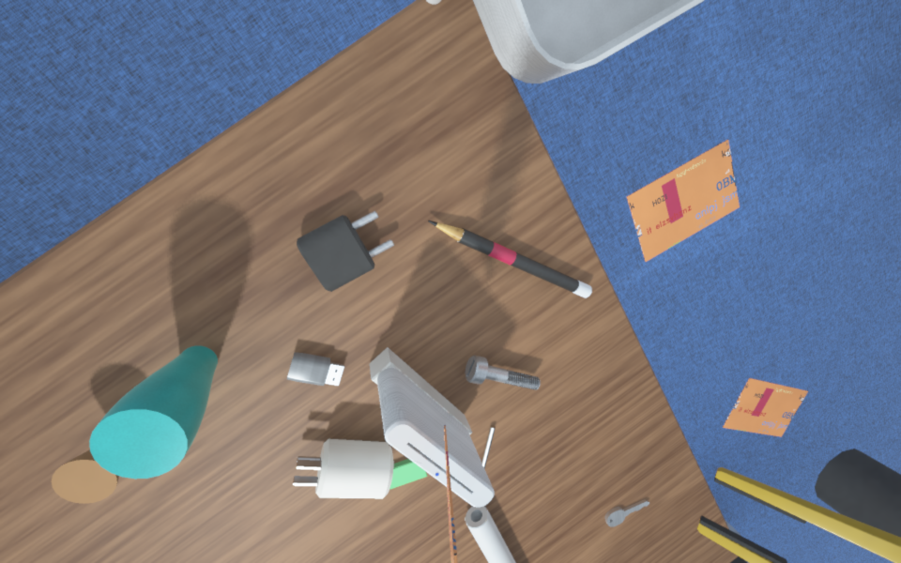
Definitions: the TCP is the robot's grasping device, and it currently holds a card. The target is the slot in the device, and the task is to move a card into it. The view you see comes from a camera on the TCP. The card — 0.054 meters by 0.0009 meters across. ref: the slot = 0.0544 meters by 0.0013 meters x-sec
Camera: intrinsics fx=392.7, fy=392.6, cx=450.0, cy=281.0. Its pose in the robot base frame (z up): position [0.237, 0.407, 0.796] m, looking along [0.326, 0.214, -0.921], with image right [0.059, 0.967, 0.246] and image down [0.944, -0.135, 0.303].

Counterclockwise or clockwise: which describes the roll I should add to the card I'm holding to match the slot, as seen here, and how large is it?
Counterclockwise, 40°.

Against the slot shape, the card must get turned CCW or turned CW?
CCW

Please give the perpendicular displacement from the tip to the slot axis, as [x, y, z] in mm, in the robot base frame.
[8.3, 0.2, 0.0]

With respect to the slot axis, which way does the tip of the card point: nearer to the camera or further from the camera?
Further

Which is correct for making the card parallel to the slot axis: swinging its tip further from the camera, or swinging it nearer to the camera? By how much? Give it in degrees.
18° nearer

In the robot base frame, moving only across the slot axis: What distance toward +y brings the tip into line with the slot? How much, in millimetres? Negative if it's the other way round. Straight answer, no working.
0.2

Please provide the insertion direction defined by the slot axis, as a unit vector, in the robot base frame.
[0.00, 0.00, -1.00]

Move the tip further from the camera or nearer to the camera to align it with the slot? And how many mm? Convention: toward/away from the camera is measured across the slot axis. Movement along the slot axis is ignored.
8.3 mm further
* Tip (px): (447, 478)
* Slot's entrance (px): (442, 469)
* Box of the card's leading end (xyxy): [443, 427, 450, 528]
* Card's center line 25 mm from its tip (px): (449, 510)
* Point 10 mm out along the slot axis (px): (446, 484)
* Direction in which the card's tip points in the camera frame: [-0.05, -0.05, 1.00]
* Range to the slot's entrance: 23.3 cm
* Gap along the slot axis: 14.5 mm
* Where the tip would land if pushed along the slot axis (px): (440, 457)
